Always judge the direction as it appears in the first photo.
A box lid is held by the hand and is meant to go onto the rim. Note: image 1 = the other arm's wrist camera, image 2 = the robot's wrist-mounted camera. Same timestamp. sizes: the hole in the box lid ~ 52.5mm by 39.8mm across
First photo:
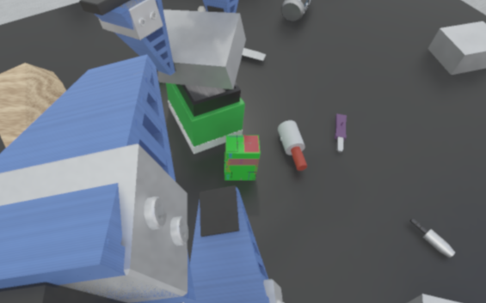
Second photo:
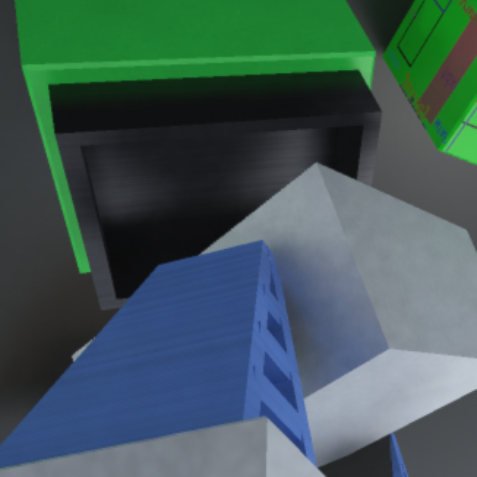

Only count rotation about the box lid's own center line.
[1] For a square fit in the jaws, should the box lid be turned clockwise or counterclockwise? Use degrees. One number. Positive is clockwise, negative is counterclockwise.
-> 24.4
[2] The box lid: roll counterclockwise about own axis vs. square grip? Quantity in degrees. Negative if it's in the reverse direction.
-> 24.4
